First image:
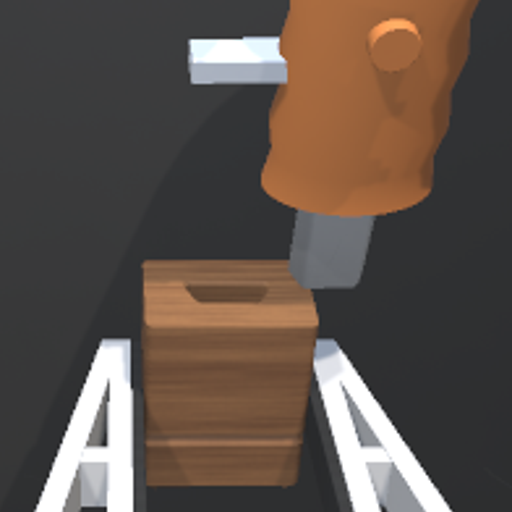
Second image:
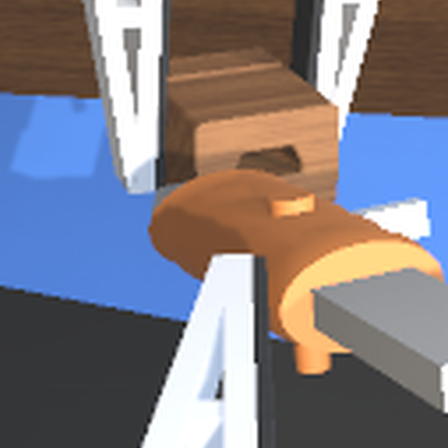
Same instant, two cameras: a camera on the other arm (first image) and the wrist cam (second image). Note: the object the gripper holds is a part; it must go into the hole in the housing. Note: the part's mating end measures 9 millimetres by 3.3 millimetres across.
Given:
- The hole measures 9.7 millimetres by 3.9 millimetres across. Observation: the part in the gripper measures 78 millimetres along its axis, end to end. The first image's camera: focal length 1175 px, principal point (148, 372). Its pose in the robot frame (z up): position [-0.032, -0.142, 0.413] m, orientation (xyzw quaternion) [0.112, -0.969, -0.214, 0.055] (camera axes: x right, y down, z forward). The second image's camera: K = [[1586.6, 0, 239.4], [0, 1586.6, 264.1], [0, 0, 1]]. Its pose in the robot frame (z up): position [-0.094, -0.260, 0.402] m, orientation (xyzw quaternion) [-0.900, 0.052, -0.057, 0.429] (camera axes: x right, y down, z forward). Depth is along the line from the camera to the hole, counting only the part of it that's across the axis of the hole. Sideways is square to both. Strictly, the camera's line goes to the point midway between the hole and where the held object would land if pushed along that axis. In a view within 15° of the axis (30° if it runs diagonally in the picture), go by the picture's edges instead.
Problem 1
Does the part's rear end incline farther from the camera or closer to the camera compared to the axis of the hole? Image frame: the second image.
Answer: Closer

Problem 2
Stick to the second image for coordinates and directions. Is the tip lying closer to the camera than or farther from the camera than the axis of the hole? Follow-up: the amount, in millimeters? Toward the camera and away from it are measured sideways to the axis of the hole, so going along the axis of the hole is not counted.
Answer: 6.2 mm closer

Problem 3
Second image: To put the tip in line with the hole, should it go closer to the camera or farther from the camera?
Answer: Farther

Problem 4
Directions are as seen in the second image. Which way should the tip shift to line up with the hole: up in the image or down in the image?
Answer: Up

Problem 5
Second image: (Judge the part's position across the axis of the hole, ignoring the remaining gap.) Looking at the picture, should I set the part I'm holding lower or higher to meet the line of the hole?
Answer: higher

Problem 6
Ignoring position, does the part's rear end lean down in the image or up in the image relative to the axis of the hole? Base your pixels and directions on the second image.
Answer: Up

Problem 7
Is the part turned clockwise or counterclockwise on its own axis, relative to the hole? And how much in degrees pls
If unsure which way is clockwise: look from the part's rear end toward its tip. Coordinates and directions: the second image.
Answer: 2° counterclockwise
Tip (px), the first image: (326, 278)
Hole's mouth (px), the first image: (228, 291)
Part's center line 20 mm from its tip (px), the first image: (354, 142)
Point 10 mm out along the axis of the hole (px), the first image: (233, 217)
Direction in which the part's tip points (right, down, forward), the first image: [-0.03, 0.65, 0.76]
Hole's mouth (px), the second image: (268, 164)
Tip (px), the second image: (182, 195)
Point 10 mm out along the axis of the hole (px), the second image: (300, 194)
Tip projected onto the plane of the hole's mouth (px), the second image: (181, 193)
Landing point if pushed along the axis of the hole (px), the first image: (326, 281)

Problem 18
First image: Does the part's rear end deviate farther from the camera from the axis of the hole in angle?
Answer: No

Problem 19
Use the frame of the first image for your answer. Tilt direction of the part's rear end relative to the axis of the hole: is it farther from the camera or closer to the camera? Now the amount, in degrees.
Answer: 11° closer
